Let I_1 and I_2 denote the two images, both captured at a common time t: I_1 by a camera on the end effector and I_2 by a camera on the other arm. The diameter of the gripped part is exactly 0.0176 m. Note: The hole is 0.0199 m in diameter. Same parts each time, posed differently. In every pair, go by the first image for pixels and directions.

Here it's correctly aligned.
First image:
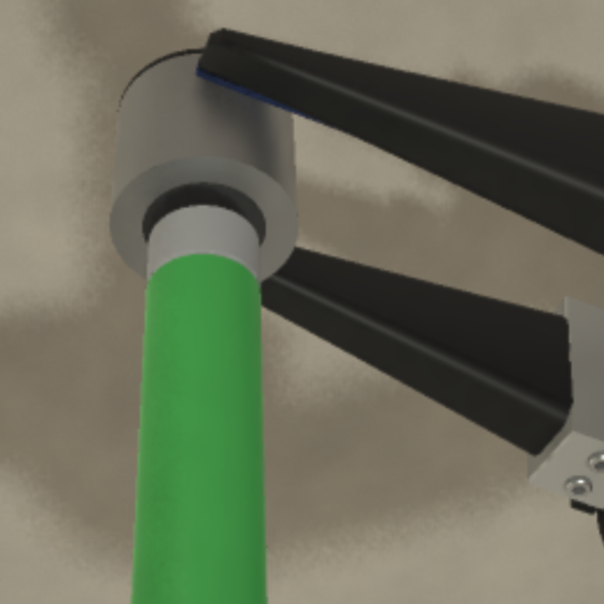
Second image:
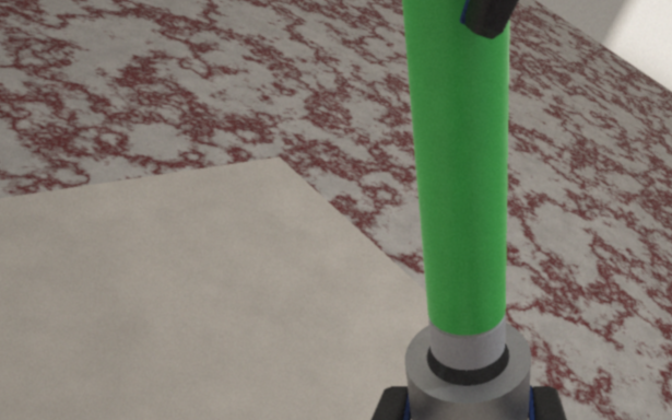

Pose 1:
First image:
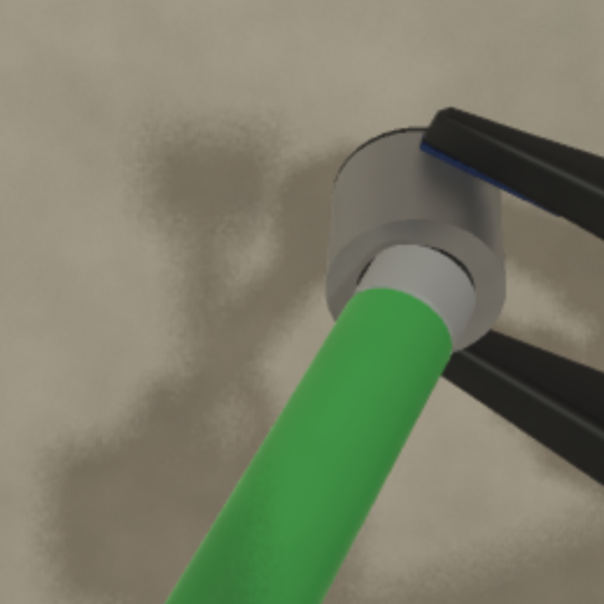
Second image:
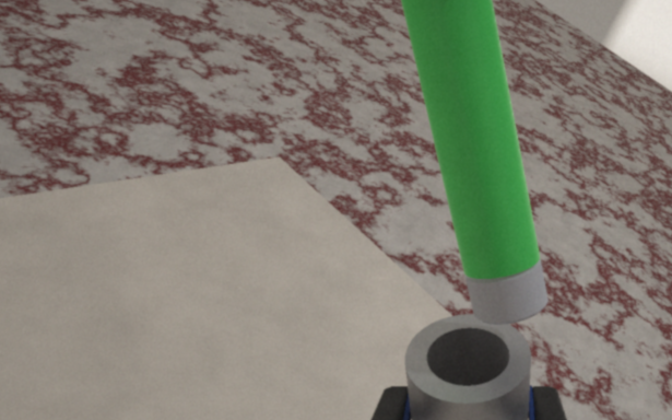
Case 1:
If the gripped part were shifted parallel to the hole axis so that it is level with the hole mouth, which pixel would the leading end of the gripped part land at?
(424, 241)

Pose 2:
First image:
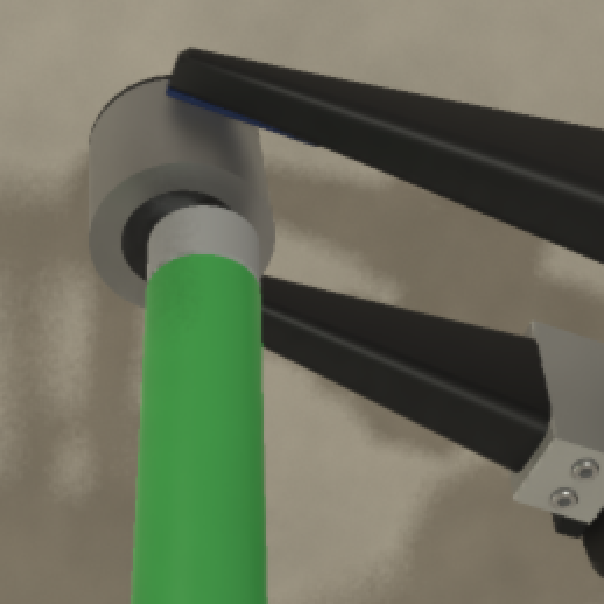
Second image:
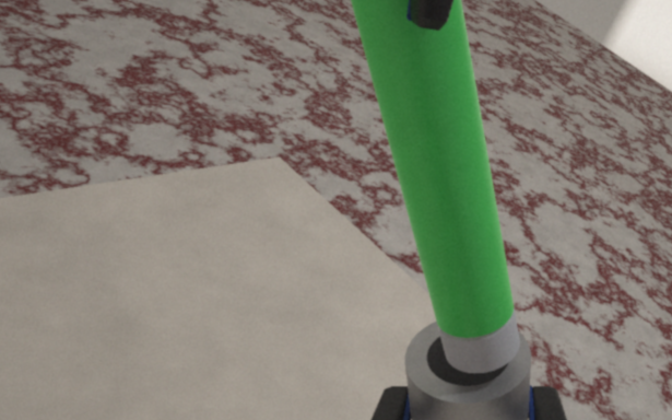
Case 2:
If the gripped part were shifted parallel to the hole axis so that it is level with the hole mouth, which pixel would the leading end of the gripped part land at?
(202, 227)
